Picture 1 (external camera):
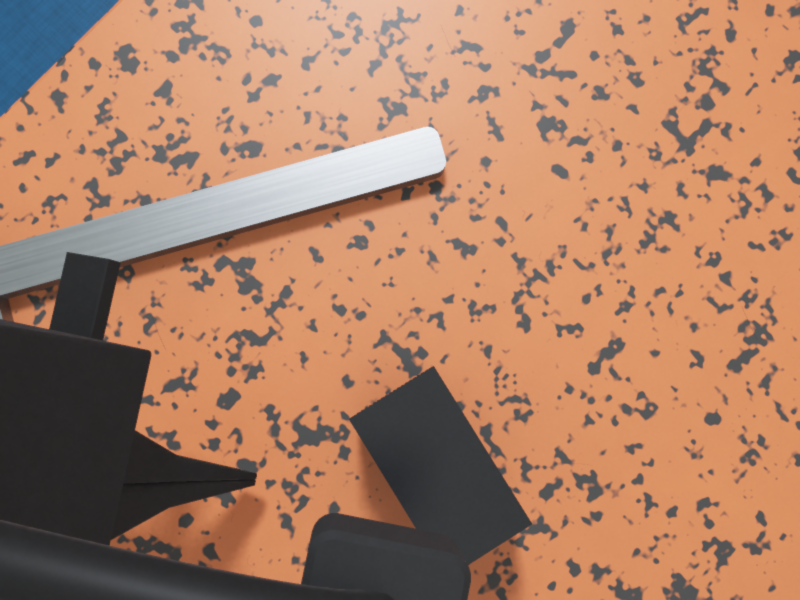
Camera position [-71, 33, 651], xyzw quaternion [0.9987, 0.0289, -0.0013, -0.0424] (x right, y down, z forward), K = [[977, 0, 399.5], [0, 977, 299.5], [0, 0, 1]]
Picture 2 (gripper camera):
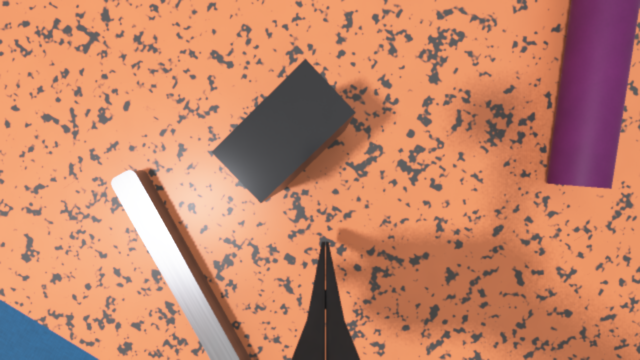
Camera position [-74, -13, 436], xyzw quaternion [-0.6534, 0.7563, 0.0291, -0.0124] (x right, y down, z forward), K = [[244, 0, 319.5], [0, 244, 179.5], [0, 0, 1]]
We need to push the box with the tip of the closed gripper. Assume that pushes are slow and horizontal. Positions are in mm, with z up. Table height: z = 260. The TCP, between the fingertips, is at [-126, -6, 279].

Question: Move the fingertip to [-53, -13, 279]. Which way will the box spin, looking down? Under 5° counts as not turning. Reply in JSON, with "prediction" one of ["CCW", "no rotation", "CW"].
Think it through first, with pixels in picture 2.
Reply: The push goes from [325, 246] to [319, 133].
In picture 2, it goes mostly up.
The center of mass is at [291, 139].
The push's line passes right of the center of mass.
Pushing up, right of the center of mass, turns it counterclockwise.
Answer: {"prediction": "CCW"}
